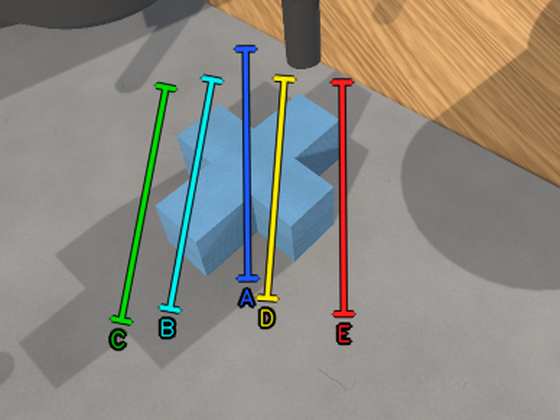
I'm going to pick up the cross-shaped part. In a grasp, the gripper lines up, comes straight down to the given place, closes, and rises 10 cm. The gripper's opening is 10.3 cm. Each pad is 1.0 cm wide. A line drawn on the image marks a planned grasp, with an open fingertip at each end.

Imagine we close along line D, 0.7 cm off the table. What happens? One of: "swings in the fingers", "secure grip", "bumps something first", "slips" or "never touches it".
secure grip
